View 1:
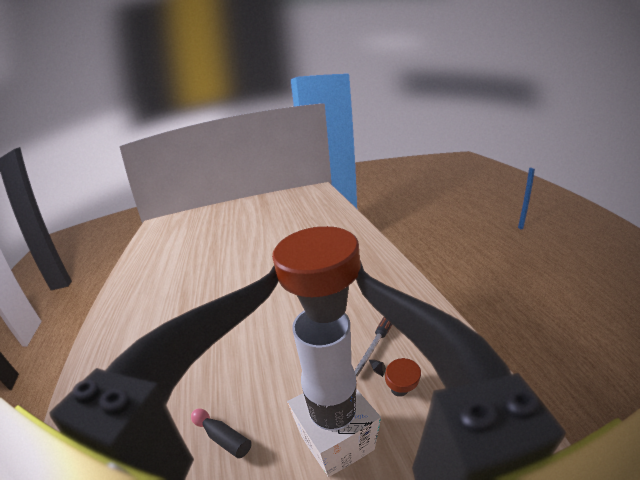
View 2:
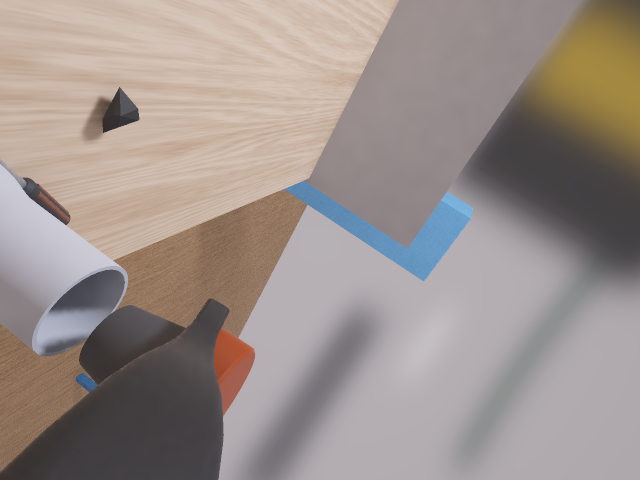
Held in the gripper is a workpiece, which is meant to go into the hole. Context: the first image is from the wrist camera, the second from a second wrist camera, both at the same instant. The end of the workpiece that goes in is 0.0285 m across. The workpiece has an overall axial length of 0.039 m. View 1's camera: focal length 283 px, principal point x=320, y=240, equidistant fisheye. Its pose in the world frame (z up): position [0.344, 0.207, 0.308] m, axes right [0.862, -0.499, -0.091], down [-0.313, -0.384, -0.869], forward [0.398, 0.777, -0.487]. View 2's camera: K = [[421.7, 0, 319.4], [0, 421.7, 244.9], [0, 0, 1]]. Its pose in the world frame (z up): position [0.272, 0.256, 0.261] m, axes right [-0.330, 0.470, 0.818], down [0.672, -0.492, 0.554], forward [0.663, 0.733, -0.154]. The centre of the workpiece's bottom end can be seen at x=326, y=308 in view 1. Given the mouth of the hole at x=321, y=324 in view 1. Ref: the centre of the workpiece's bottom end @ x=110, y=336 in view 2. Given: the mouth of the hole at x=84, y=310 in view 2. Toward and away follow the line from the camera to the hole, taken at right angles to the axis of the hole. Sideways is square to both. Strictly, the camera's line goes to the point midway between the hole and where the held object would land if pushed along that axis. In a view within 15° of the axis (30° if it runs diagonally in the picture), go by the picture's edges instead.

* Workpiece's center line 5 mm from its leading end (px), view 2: x=123, y=345
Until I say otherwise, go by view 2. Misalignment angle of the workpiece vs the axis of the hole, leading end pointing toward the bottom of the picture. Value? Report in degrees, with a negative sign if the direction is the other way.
2.5
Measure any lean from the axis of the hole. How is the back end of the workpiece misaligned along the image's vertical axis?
Tilted up
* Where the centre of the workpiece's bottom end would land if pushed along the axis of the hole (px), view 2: x=87, y=317
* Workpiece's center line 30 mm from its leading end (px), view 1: x=317, y=262
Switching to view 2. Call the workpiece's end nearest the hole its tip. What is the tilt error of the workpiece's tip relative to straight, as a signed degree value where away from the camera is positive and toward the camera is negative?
+1.8°
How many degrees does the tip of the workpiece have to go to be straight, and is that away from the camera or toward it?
1.8°, toward the camera
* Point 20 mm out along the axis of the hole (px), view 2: x=135, y=350
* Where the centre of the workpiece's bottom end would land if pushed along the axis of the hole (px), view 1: x=327, y=320
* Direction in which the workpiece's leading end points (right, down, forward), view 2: [-0.85, -0.51, 0.16]
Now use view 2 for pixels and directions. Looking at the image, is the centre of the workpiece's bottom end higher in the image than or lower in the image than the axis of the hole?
Lower
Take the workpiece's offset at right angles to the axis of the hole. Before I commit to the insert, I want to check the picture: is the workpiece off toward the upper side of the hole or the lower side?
It's off toward the lower side in the picture.
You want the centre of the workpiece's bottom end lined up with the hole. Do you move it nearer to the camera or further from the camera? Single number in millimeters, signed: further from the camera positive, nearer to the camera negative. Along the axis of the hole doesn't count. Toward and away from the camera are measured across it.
-4.3
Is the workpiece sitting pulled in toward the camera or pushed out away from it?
Pushed out away from the camera, 4.3 mm.
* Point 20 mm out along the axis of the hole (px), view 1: x=317, y=297
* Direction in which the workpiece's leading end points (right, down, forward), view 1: [0.15, 0.86, 0.48]
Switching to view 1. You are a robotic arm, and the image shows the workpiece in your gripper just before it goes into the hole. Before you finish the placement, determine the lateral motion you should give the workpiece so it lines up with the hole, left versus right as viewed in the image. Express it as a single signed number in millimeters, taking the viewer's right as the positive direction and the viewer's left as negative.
-3.7 mm
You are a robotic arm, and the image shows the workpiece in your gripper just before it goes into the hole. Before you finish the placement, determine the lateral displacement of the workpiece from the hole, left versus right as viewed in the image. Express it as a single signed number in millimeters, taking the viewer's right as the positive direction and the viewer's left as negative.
+3.7 mm
